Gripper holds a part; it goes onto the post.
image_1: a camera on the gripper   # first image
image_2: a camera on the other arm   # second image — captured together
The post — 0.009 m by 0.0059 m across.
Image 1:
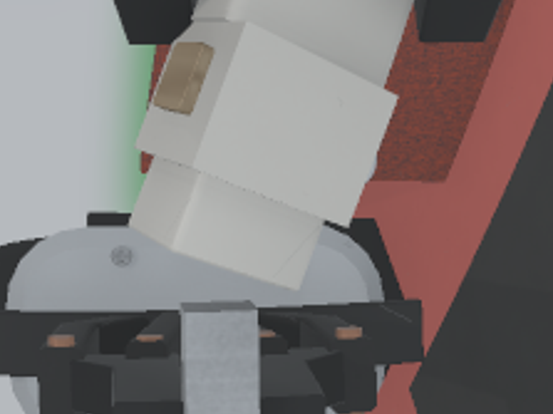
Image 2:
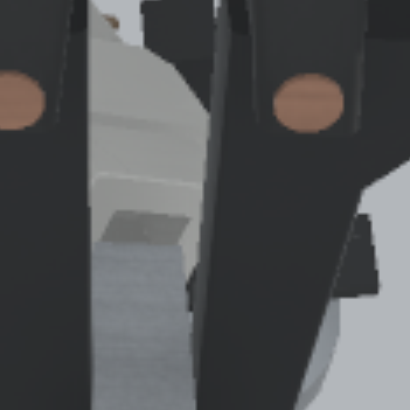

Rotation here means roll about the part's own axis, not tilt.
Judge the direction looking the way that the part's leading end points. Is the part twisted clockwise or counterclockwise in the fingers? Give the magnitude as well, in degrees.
32 deg counterclockwise
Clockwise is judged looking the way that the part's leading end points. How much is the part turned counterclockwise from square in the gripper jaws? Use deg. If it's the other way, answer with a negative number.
32
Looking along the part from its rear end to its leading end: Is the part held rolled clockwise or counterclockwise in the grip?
counterclockwise
